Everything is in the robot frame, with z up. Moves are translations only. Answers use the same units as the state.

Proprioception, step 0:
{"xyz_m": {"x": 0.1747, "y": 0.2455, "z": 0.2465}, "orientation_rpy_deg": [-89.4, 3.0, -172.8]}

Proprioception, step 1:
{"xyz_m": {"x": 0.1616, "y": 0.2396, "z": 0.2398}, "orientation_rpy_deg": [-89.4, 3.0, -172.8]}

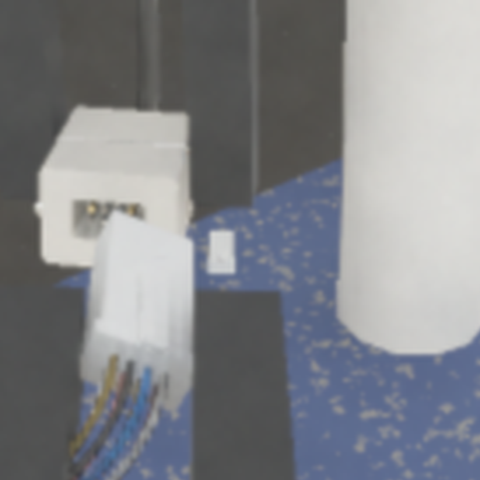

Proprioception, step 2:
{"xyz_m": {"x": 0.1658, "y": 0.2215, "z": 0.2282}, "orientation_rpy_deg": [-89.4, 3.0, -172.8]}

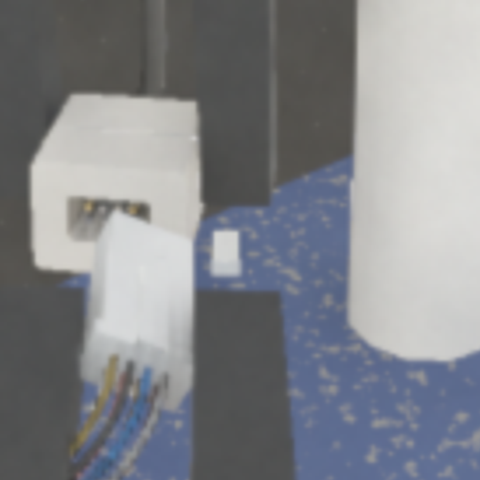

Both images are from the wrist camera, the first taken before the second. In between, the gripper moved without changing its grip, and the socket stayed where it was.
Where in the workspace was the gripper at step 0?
{"x": 0.1747, "y": 0.2455, "z": 0.2465}
